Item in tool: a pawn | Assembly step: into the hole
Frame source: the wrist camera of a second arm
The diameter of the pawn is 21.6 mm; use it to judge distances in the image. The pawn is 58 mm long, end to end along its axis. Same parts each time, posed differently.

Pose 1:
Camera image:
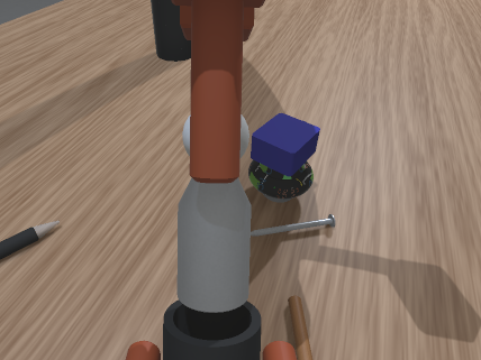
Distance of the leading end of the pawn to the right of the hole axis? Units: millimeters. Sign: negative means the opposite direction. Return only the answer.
0.0
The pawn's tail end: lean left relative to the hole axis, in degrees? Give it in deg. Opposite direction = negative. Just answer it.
0
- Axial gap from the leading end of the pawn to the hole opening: 7.0 mm

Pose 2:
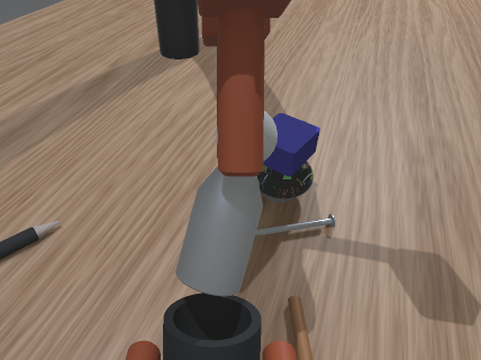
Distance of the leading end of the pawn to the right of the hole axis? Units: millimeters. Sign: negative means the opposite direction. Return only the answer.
-1.7
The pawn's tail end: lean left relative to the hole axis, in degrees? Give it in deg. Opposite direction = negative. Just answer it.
-14
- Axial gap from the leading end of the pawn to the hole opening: 8.2 mm

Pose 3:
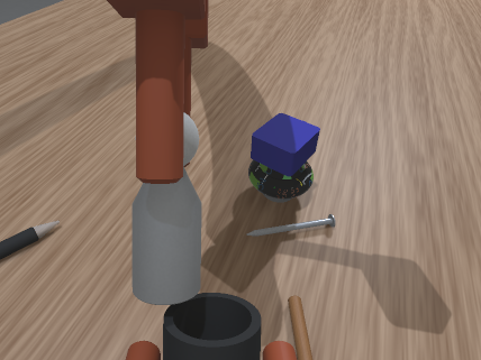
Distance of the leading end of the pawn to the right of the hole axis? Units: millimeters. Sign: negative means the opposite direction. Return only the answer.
-14.4
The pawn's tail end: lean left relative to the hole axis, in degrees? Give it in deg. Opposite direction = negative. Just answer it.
0
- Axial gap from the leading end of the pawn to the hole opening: 5.4 mm

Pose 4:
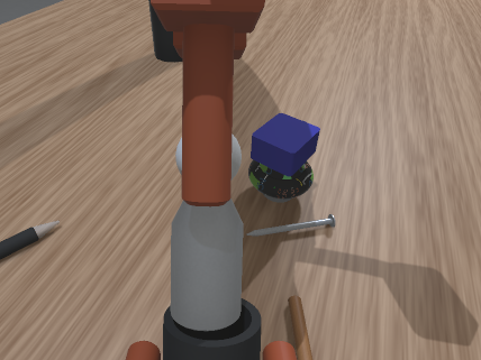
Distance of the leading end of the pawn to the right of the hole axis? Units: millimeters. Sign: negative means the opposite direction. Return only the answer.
-2.1
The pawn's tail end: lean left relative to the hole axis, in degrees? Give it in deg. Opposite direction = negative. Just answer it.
0
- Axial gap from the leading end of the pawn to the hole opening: 0.8 mm

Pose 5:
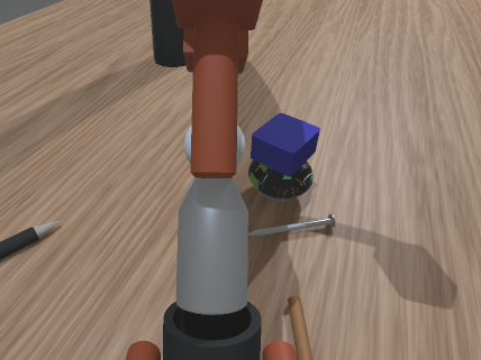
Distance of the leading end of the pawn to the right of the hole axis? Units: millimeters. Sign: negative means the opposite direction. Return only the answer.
-0.4
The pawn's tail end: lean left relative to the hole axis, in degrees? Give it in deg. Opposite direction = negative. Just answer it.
0
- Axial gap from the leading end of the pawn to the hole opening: 4.3 mm
